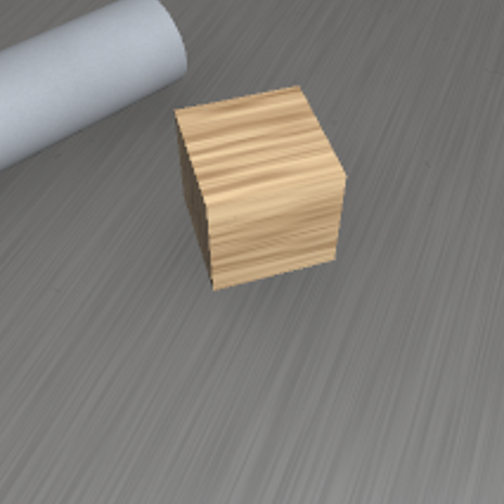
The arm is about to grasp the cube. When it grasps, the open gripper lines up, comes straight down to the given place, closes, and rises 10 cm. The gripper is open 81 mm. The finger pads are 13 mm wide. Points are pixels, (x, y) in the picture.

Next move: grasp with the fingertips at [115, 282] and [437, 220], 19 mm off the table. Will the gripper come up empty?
Yes
